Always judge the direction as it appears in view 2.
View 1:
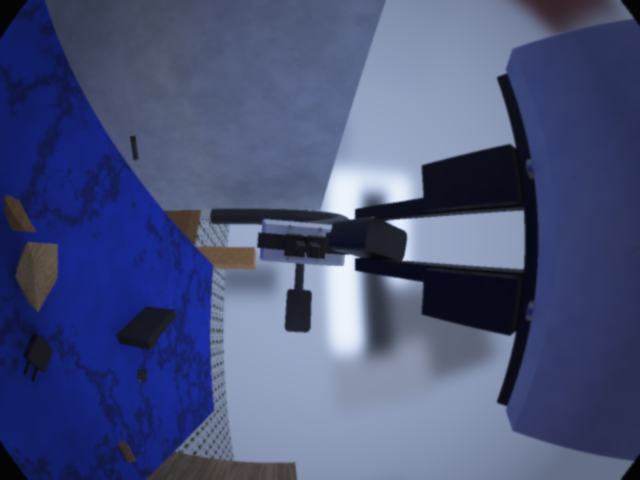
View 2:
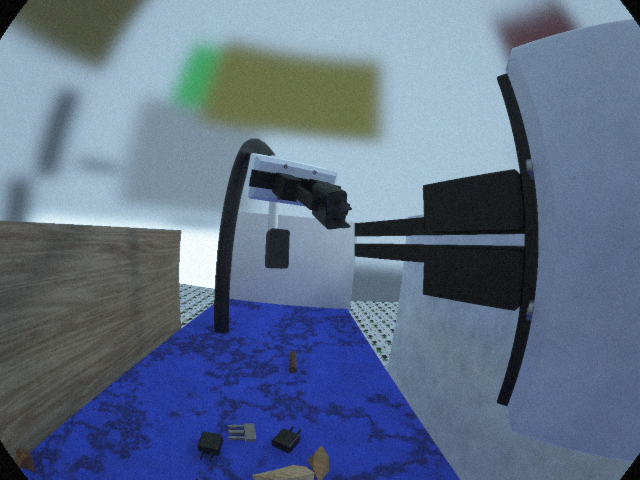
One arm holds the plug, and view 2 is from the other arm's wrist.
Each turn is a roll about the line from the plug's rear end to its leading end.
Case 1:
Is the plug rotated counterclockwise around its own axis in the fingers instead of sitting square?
yes
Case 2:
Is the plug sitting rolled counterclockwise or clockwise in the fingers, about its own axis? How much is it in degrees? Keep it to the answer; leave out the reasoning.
14.4° counterclockwise
